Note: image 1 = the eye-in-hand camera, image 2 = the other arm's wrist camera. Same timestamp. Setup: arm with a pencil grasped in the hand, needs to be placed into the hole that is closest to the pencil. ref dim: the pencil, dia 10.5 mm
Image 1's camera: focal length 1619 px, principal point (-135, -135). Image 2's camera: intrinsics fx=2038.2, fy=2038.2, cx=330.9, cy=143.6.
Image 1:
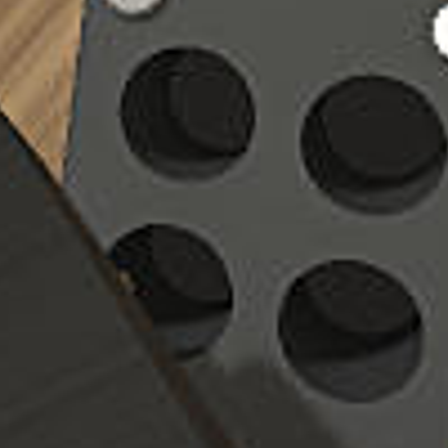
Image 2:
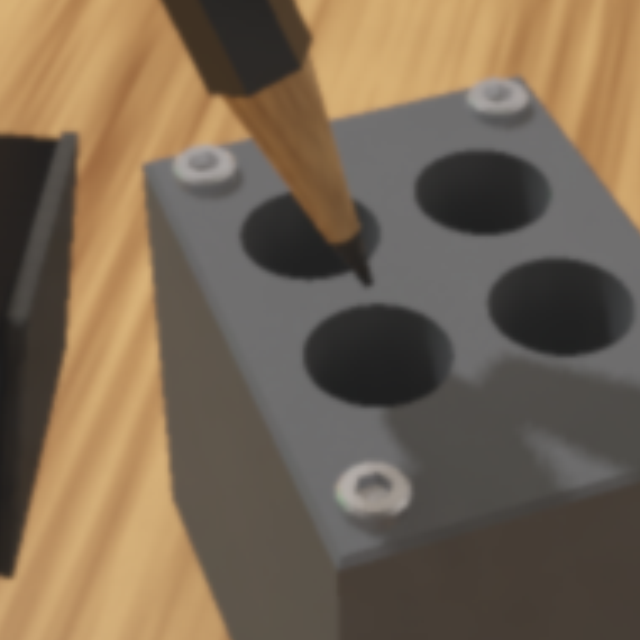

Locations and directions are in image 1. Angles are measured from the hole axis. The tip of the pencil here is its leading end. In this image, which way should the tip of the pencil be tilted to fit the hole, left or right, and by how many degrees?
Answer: Left, 16 degrees
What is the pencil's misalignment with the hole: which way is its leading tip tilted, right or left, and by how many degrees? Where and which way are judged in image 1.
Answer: Right, 16 degrees
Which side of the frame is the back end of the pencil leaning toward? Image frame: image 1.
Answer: Left
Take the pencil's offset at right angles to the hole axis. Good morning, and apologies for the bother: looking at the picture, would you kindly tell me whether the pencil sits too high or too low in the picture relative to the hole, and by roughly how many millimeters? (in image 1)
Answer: Too high, by 0.8 mm
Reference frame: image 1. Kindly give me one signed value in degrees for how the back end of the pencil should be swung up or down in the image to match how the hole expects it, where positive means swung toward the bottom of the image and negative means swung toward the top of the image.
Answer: +17°
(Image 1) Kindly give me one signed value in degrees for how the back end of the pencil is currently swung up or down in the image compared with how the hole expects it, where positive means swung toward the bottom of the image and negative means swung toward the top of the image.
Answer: -17°
